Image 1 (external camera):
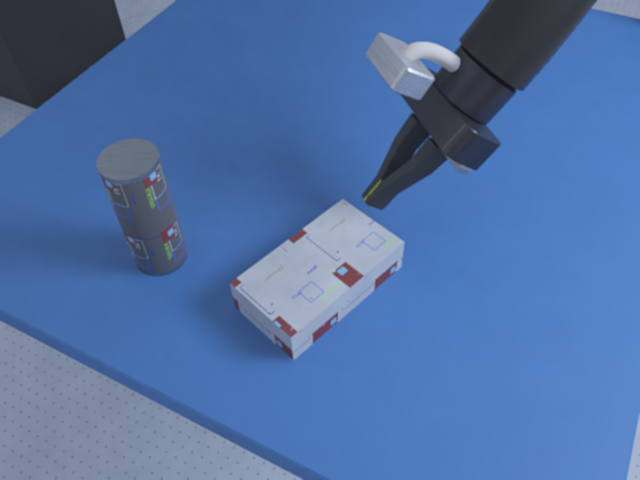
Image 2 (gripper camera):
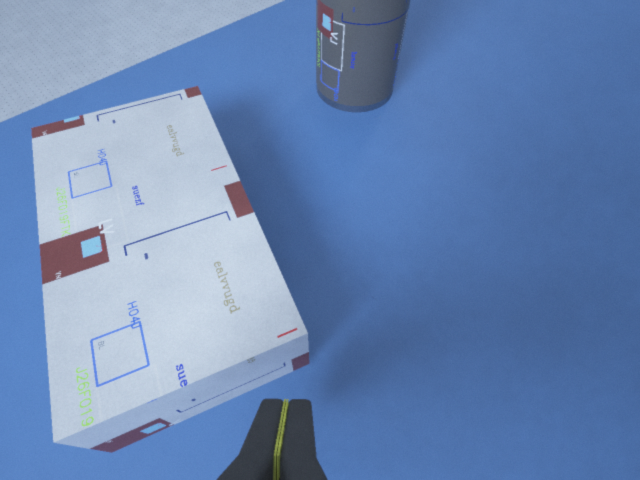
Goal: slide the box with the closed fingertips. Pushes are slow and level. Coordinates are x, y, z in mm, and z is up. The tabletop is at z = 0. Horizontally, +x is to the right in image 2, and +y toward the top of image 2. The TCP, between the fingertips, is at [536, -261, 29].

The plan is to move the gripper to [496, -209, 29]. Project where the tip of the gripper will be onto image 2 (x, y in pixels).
[190, 287]

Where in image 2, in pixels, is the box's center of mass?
[162, 238]

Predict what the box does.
It slides along with almost no turn.
